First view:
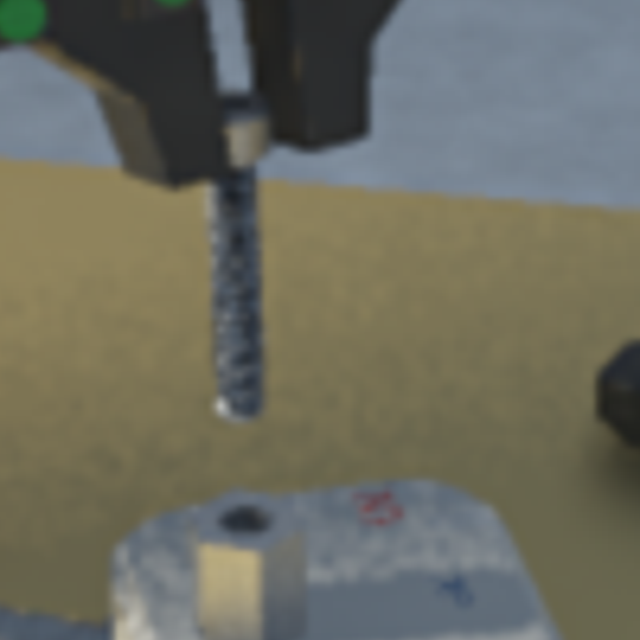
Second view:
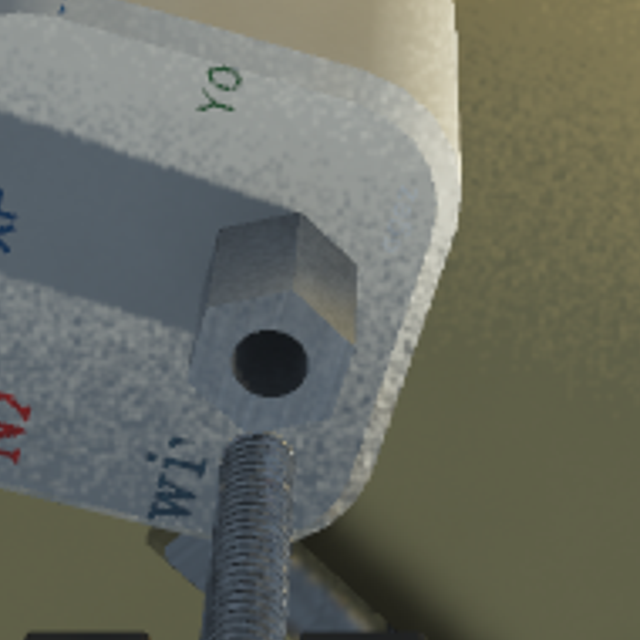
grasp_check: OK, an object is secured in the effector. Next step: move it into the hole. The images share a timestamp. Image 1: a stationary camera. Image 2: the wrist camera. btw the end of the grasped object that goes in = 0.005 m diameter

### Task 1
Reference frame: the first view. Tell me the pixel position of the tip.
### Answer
(242, 409)
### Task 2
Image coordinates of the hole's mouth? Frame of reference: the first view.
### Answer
(246, 520)
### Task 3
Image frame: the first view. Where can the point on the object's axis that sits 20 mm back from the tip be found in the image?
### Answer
(234, 228)
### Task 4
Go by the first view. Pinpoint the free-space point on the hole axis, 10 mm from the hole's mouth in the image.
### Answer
(243, 433)
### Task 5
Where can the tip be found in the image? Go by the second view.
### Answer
(258, 460)
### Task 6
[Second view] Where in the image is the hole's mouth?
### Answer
(269, 364)
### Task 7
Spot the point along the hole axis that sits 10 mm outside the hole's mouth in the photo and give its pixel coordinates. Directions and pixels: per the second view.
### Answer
(261, 438)
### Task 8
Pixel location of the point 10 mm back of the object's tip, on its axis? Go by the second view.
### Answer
(251, 546)
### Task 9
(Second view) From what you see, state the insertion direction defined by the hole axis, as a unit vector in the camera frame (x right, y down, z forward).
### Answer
[-0.01, -0.54, 0.84]
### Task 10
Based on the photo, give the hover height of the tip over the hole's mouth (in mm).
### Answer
13
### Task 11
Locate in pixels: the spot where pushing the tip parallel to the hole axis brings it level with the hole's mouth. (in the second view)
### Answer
(269, 365)
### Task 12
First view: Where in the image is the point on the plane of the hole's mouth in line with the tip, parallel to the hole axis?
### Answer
(246, 519)
